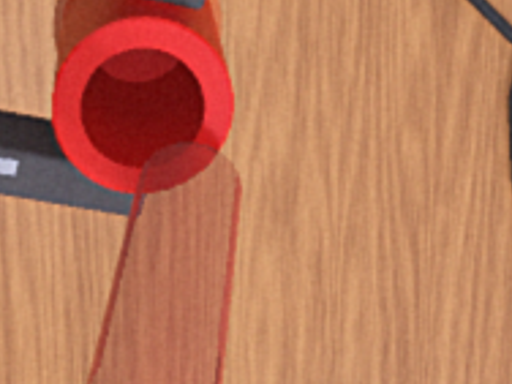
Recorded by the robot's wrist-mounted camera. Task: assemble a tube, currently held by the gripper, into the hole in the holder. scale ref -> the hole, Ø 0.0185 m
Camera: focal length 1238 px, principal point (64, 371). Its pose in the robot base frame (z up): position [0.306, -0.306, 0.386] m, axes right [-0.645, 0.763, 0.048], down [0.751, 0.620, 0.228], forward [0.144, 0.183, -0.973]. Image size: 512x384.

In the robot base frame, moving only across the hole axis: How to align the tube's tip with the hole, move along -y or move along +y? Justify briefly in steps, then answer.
Move right ≈ -5.8 mm, along [-0.73, 0.67, 0.12]
Move farther from the camera ≈ -12.1 mm, along [0.62, 0.73, -0.29]
y: -5.8 × 0.67 + -12.1 × 0.73 = -12.7 mm
Answer: -y
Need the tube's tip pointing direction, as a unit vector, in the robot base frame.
[-0.42, -0.09, -0.90]
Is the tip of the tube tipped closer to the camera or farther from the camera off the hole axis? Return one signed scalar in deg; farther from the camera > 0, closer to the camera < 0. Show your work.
If it were straight, the tube would be seen about 23° from end-on
It's seen about 27° from end-on
Its rear end leans 27 - 23 = 4° farther from the camera, so its tip points closer to the camera
Answer: -4
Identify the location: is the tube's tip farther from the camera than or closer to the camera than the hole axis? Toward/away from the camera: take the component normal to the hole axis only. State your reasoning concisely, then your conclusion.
Tip at (189, 187), hole at (142, 109)
Gap along the axis ≈ 2.4 mm
Pushed straight in, it lands at (188, 181)
Its miss has a component of 77.0 px farther from the camera
Scale that way ≈ 6.34 px/mm
Offset = 77.0 / 6.34 = 12.1 mm
Answer: Farther
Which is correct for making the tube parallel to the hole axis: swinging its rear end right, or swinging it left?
Right
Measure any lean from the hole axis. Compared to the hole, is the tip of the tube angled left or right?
Right.
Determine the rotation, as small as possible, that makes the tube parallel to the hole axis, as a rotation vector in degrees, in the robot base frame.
[-2, -9, 2]
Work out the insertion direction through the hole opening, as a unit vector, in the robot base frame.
[-0.28, -0.14, -0.95]
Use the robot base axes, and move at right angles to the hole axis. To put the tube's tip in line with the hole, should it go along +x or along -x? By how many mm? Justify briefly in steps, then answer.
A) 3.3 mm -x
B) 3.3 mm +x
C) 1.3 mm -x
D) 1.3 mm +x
Move right ≈ -5.8 mm, along [-0.73, 0.67, 0.12]
Move farther from the camera ≈ -12.1 mm, along [0.62, 0.73, -0.29]
x: -5.8 × -0.73 + -12.1 × 0.62 = -3.3 mm
Answer: A
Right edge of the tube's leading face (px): (236, 185)
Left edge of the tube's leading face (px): (143, 190)
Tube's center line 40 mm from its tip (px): (163, 335)
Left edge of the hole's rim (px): (80, 117)
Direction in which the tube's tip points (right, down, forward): [0.16, -0.58, 0.80]
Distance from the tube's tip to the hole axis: 13.5 mm
